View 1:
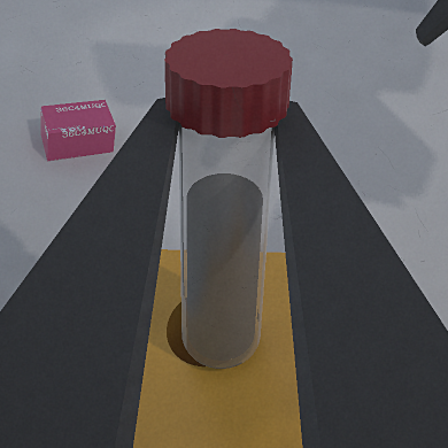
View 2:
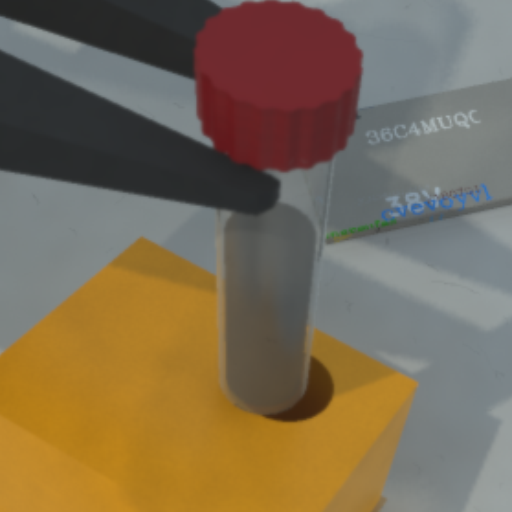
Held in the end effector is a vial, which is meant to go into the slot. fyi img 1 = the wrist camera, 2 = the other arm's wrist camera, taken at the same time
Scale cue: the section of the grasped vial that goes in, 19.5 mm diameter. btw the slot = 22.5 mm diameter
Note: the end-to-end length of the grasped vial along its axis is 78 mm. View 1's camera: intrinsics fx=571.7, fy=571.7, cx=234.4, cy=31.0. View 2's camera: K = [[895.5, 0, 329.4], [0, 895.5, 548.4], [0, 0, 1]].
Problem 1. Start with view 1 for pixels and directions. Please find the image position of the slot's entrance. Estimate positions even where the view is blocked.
(209, 325)
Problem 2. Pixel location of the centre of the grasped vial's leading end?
(221, 333)
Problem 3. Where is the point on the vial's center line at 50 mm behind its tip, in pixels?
(225, 172)
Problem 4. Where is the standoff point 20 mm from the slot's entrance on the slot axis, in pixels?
(200, 268)
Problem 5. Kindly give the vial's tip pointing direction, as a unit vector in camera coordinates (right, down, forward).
[-0.03, 0.91, 0.42]
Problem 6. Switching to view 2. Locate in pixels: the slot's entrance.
(284, 383)
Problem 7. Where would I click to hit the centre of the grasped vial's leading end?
(263, 380)
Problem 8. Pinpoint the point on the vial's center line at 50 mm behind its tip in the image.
(272, 204)
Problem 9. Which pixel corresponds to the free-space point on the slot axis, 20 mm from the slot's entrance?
(294, 317)
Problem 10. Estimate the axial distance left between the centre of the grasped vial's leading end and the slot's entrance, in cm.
0.17 cm
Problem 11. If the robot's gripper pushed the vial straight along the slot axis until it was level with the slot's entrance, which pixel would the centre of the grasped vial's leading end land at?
(262, 385)
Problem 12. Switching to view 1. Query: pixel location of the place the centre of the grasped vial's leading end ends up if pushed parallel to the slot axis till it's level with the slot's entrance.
(221, 338)
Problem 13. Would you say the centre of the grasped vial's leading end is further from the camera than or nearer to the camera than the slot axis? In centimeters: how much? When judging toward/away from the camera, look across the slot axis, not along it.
nearer, 0.45 cm
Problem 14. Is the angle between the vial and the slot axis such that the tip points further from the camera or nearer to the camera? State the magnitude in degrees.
further, 1°
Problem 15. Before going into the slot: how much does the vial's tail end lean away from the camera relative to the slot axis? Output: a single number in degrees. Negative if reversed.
-1
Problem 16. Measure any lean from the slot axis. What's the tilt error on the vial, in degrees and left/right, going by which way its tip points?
7° left
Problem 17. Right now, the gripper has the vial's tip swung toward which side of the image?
Left
